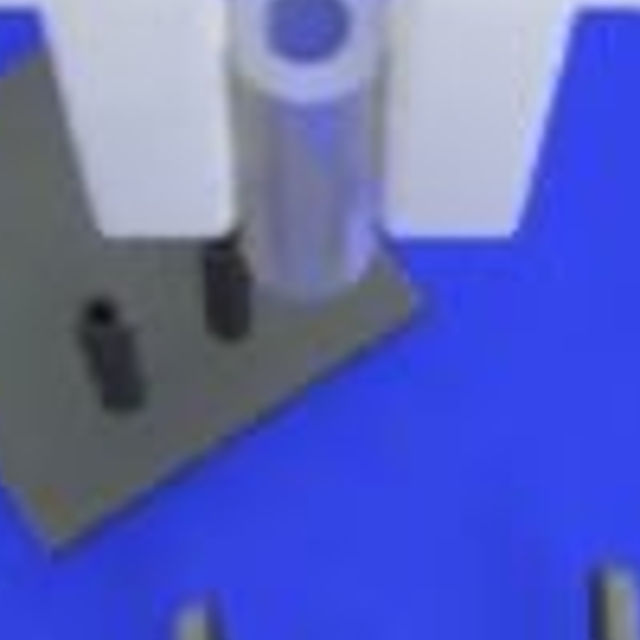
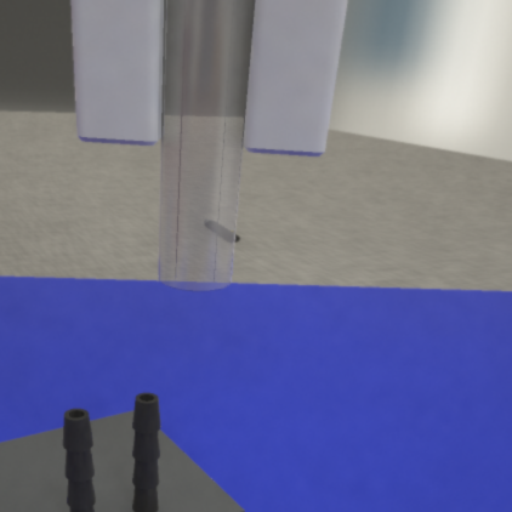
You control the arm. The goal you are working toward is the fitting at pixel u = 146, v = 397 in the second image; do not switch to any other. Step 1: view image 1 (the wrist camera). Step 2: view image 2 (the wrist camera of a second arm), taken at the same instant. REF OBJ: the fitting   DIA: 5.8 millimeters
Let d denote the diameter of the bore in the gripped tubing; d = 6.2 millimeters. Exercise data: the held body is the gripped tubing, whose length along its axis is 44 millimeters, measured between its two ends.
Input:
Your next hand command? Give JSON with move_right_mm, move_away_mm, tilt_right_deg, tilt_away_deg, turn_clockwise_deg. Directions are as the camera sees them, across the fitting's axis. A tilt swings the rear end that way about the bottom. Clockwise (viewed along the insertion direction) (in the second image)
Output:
{"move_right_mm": -7.6, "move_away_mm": 10.0, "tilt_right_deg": 0, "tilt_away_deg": 0, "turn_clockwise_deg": 0}
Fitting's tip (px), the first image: [222, 236]
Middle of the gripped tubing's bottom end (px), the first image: [307, 238]
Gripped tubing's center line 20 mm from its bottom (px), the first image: [307, 153]
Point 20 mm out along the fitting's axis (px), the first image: [214, 163]
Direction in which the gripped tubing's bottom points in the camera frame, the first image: [0.00, 0.24, 0.97]
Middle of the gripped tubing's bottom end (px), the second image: [194, 280]
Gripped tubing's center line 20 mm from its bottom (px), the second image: [202, 139]
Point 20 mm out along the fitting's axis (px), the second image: [148, 297]
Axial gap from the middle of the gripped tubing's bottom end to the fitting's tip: 26.5 mm
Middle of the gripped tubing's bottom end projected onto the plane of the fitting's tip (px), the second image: [186, 425]
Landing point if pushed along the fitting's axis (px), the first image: [307, 328]
